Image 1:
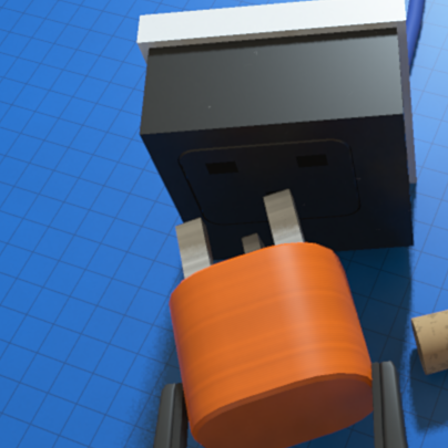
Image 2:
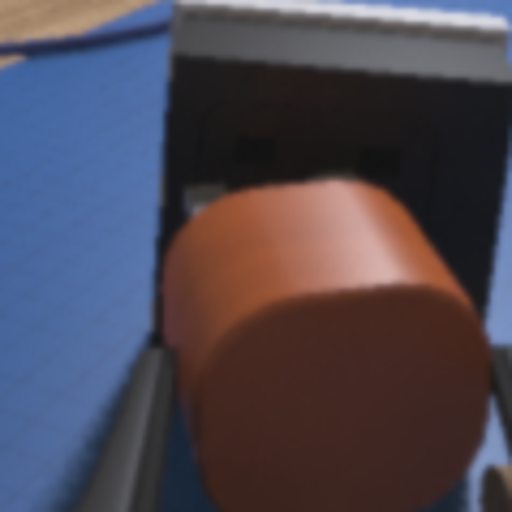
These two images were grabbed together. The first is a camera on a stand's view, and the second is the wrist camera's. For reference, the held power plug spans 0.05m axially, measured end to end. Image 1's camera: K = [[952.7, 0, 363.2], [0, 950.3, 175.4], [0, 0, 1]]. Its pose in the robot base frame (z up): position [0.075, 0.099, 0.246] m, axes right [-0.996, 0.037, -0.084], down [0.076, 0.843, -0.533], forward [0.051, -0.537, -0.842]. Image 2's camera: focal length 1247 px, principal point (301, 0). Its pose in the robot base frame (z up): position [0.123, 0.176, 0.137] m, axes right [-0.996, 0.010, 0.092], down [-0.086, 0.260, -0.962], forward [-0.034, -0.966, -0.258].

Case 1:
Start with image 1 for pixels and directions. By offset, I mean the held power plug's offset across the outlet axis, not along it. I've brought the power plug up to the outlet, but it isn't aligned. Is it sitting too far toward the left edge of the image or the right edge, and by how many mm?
The left edge, 7 mm
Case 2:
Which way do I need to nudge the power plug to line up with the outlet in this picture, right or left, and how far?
Right, 7 mm
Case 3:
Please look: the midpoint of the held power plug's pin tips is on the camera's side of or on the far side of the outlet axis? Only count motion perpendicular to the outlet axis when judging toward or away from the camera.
Far side
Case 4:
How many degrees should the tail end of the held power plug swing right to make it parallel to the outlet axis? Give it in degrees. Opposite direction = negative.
-13
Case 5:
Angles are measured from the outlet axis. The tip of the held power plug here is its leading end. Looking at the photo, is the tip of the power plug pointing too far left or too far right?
It's pointing too far left.
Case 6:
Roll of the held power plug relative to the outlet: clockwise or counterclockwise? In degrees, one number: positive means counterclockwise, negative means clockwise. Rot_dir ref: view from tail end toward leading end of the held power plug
5
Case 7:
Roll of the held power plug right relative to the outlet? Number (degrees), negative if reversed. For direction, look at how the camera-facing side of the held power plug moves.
-5
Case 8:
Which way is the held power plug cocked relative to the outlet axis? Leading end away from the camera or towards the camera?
Away
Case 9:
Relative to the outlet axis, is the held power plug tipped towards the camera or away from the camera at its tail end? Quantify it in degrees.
Towards, 2 degrees
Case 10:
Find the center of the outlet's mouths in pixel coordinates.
(273, 185)
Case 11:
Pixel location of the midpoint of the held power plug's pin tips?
(245, 228)
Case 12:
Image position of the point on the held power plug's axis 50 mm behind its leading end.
(289, 418)
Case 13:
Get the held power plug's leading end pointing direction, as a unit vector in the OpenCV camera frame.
[-0.26, -0.81, 0.53]
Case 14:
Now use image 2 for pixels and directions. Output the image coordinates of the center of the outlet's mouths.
(312, 205)
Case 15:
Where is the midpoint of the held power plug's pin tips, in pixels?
(269, 240)
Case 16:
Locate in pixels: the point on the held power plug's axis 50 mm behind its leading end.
(348, 414)
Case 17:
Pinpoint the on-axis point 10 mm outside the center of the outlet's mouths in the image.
(313, 230)
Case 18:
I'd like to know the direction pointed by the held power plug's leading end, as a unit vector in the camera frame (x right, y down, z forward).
[-0.23, -0.28, 0.93]
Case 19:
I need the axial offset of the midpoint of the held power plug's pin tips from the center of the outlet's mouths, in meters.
0.011 m
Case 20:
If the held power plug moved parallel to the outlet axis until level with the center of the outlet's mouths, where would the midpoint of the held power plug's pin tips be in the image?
(270, 213)
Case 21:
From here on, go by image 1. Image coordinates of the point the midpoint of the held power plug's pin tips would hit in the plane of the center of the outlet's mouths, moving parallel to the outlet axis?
(246, 191)
